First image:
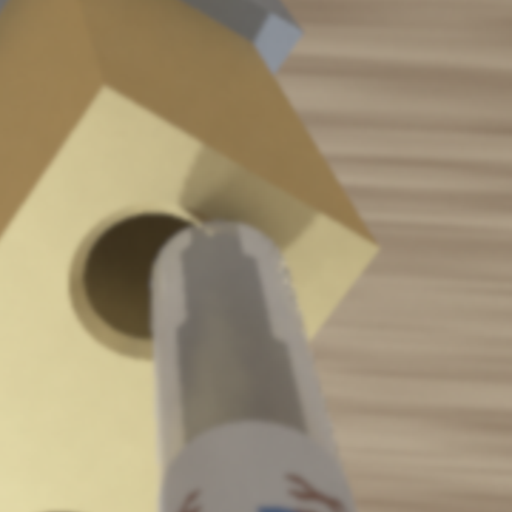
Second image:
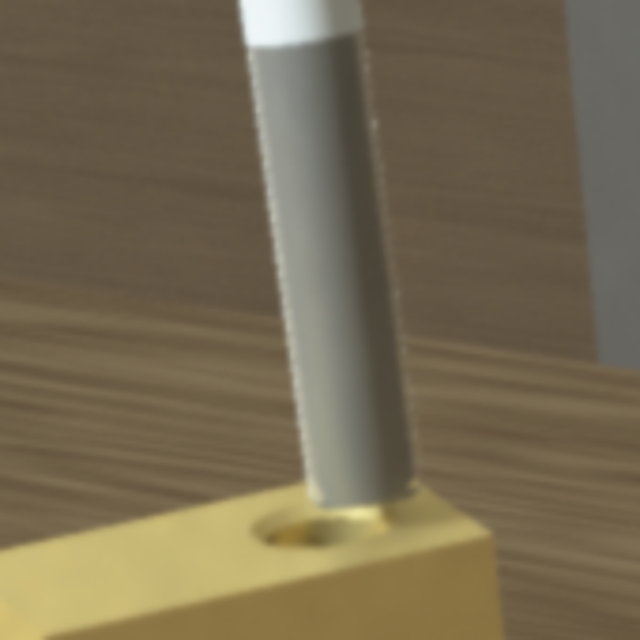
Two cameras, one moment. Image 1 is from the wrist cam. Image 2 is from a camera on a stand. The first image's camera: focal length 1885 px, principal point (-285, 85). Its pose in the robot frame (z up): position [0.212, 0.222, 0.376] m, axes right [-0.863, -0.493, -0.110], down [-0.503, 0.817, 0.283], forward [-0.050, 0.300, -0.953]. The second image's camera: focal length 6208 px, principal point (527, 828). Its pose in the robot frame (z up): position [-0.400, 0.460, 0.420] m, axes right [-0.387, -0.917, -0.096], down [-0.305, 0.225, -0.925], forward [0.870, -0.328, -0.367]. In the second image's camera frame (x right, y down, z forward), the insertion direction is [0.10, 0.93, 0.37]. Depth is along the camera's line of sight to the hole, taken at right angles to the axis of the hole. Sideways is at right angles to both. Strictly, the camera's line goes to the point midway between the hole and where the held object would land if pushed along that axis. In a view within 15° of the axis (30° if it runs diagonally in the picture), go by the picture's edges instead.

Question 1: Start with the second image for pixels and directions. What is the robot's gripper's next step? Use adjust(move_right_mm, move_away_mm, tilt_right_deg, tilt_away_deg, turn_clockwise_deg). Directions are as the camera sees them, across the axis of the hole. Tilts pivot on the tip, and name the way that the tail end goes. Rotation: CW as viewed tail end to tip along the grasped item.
adjust(-4.7, 2.3, 1, -8, 0)
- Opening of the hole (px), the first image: (154, 282)
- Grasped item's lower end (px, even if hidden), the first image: (220, 283)
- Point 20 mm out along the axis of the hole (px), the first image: (183, 382)
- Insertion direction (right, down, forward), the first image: [0.11, -0.28, 0.95]
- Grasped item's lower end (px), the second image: (367, 498)
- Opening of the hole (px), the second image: (323, 523)
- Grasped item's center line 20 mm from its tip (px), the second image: (341, 302)
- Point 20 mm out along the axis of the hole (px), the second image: (301, 334)
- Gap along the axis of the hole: 2.9 mm
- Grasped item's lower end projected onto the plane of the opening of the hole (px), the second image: (371, 525)
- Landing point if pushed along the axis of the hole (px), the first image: (215, 270)
